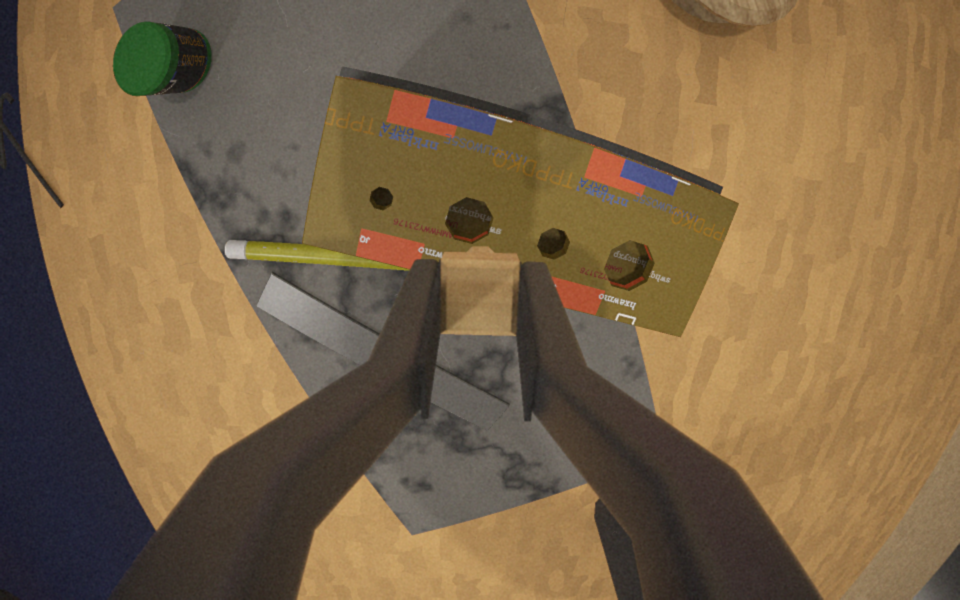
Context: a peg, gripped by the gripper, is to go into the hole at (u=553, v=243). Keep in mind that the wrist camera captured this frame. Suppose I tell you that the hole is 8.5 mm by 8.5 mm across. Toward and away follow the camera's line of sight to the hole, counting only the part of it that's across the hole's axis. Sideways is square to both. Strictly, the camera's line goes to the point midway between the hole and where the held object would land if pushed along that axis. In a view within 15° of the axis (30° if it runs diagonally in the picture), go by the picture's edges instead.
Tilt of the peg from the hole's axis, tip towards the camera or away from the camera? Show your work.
Tip at (480, 265)
20 mm back along its center line: (479, 287)
If it were straight, that would be at (486, 304)
The difference has a component of 17.3 px towards the camera
At about 5.24 px/mm, that's 17.3 / 5.24 = 3.3 mm
Its tail end leans asin(3.3 / 20) = 9° that way, so its tip points away from the camera
Final answer: away

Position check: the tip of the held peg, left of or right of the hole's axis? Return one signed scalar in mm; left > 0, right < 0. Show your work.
Tip at (480, 265), hole at (553, 243)
Gap along the axis ≈ 24.3 mm
Pushed straight in, it lands at (475, 233)
Its miss has a component of 68.6 px left
Scale that way ≈ 3.77 px/mm
Offset = 68.6 / 3.77 = 18.2 mm
Final answer: 18.2

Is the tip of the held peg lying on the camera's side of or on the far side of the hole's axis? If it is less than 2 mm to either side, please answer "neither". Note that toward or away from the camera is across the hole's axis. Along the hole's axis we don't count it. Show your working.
Tip at (480, 265), hole at (553, 243)
Gap along the axis ≈ 24.3 mm
Pushed straight in, it lands at (475, 233)
Its miss has a component of 39.5 px towards the camera
Scale that way ≈ 3.58 px/mm
Offset = 39.5 / 3.58 = 11.0 mm
Final answer: camera's side

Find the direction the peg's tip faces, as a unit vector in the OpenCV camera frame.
[0.01, -0.26, 0.96]

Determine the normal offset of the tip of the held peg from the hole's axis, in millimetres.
21.3 mm
